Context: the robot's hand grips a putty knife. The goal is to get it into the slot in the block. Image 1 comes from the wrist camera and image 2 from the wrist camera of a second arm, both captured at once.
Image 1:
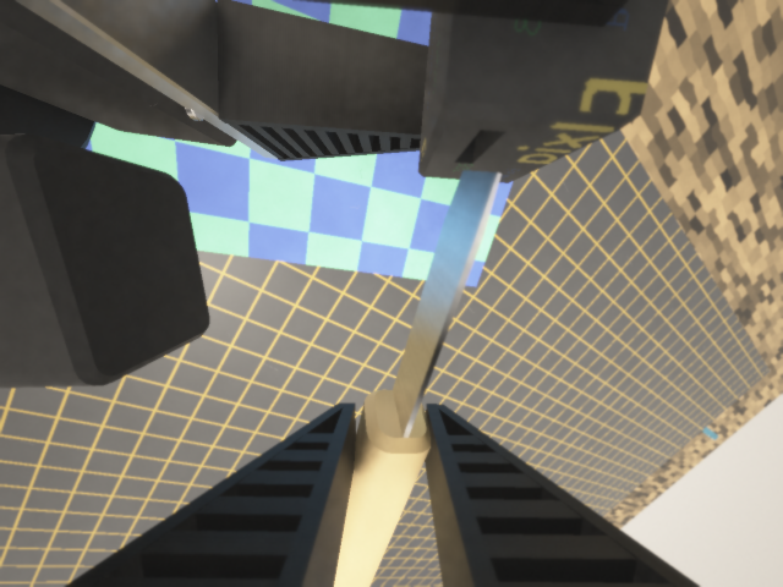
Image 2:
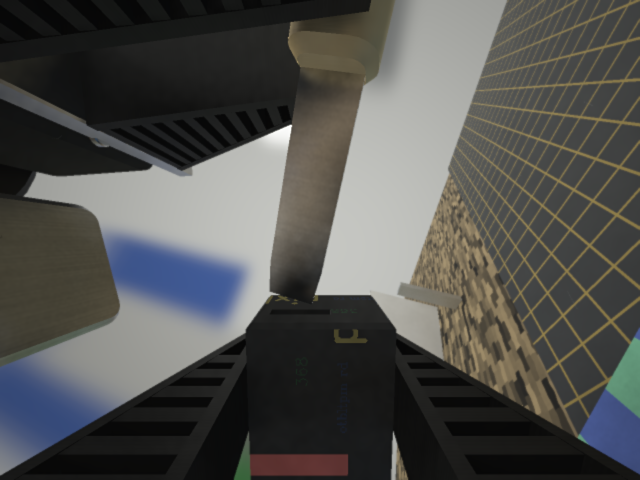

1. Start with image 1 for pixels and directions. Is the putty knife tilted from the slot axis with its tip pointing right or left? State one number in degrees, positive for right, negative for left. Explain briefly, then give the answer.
Tip at (479, 171)
50 mm back along its center line: (398, 414)
If it were straight, that would be at (441, 458)
The difference has a component of 51.2 px left
At about 4.94 px/mm, that's 51.2 / 4.94 = 10.4 mm
Its back end leans asin(10.4 / 50) = 12° that way, so its tip points right
=> 12
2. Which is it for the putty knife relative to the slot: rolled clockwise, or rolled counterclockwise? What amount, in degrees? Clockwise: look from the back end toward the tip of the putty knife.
clockwise, 12°
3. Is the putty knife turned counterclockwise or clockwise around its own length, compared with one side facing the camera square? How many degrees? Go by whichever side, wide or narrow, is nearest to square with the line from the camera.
clockwise, 25°
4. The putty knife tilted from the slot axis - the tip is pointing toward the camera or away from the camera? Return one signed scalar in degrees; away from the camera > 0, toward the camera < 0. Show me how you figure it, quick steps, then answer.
If it were straight, the putty knife would be seen about 77° from end-on
It's seen about 86° from end-on
Its back end leans 86 - 77 = 9° away from the camera, so its tip points toward the camera
=> -9
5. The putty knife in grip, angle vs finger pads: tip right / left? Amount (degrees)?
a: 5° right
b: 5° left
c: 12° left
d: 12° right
d
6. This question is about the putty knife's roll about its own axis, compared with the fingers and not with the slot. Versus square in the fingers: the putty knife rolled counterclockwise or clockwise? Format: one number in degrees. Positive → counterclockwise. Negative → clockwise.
-10
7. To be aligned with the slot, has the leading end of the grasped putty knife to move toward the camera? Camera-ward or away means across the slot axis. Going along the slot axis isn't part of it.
no
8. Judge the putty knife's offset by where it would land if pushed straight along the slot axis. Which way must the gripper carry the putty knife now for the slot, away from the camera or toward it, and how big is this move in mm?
Away from the camera, 2.4 mm.
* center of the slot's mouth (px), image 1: (475, 149)
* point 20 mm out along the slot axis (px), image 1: (459, 279)
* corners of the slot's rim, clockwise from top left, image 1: (480, 129), (506, 131), (472, 163), (454, 162)
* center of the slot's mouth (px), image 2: (300, 312)
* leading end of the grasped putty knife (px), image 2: (290, 297)
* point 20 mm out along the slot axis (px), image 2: (299, 232)
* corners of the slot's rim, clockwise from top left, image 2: (272, 309), (330, 309), (330, 314), (269, 314)
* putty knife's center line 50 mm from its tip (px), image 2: (333, 67)
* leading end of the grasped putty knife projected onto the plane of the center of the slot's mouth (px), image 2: (290, 311)
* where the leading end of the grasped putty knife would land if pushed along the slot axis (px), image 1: (483, 144)
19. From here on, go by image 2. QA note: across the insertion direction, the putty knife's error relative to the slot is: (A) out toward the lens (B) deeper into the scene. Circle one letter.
B
